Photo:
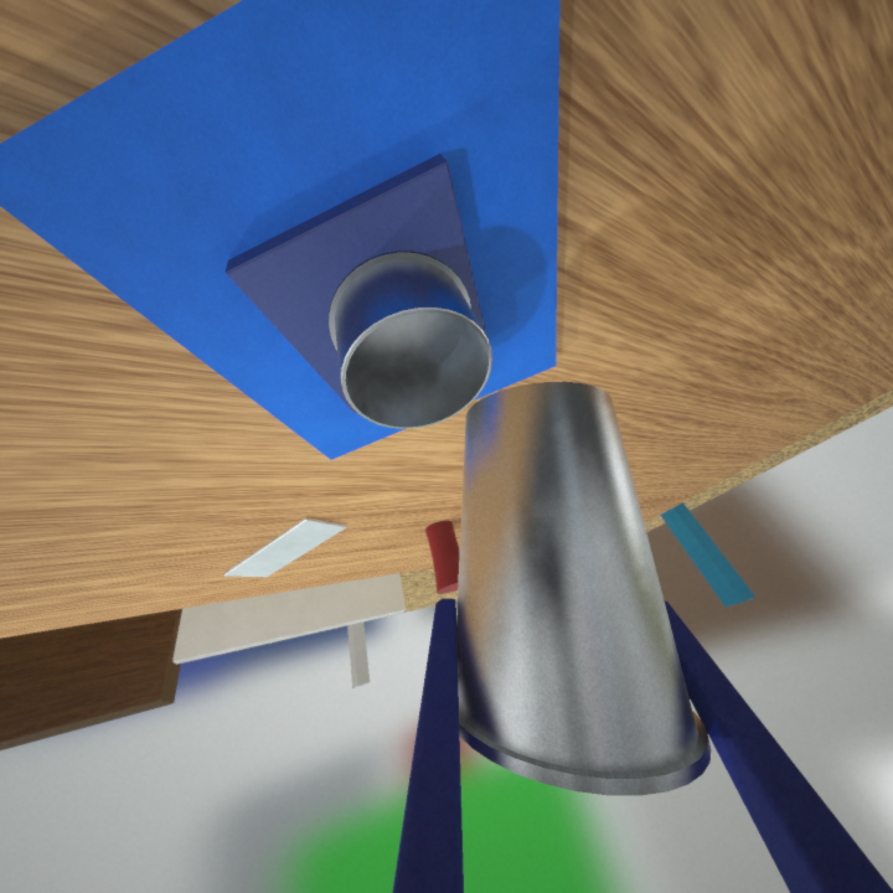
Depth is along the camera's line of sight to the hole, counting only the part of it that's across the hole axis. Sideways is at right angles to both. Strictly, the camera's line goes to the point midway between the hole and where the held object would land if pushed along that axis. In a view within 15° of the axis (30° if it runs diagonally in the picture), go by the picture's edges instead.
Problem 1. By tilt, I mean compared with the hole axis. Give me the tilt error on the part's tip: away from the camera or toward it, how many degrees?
Toward the camera, 11.7°
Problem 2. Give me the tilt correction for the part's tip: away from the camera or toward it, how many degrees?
Away from the camera, 11.7°
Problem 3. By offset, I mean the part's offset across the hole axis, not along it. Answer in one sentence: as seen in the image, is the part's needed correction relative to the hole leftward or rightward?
Its needed correction is leftward.
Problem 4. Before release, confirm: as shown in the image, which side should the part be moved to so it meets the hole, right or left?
Left
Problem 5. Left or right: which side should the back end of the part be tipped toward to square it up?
Right
